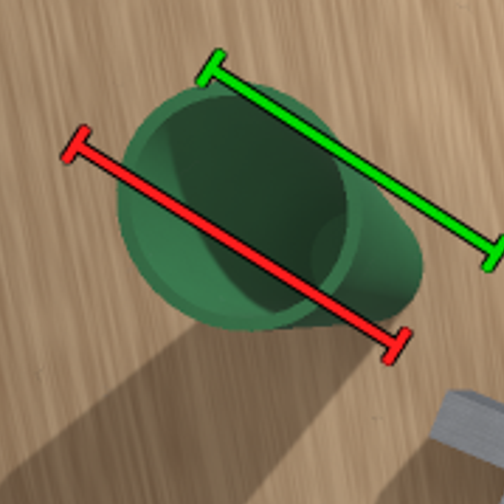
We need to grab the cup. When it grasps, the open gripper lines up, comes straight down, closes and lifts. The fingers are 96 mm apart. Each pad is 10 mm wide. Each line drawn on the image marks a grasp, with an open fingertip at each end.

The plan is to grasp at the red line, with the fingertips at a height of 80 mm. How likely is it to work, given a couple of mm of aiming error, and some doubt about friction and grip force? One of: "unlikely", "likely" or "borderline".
likely
